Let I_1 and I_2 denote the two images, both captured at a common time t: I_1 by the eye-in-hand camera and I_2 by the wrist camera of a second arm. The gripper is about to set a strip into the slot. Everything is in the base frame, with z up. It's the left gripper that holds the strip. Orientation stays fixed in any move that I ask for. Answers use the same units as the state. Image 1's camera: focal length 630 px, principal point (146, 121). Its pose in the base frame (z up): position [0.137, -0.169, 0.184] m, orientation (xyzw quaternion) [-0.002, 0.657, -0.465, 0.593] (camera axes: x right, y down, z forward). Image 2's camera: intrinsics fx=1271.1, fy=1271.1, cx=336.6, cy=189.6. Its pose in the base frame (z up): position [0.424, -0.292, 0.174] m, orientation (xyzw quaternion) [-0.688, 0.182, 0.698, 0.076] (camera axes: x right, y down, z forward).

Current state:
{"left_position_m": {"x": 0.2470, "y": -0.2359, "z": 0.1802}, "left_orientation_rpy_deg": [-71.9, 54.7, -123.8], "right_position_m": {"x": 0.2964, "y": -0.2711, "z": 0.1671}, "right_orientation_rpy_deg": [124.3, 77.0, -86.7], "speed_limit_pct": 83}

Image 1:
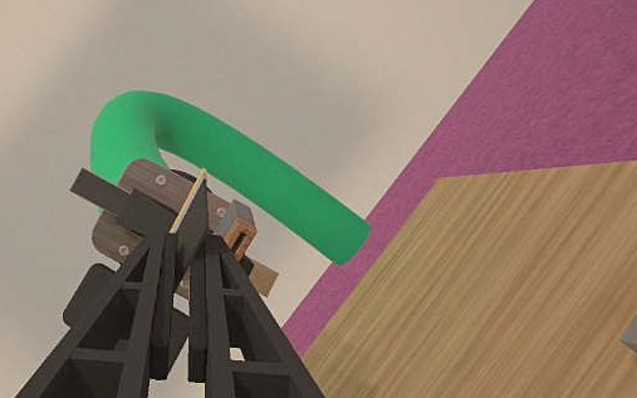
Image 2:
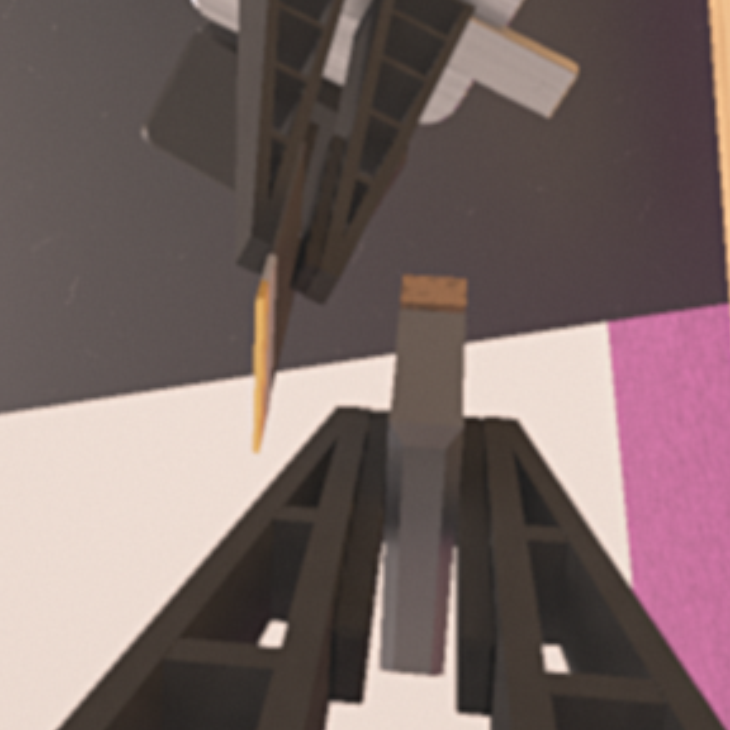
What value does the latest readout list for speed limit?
83%
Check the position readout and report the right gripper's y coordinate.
-0.2711
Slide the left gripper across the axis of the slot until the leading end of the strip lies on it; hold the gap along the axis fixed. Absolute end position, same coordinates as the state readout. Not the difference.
{"x": 0.2596, "y": -0.2304, "z": 0.1573}
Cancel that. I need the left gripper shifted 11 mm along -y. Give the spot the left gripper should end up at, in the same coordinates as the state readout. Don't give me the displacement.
{"x": 0.2470, "y": -0.2469, "z": 0.1802}
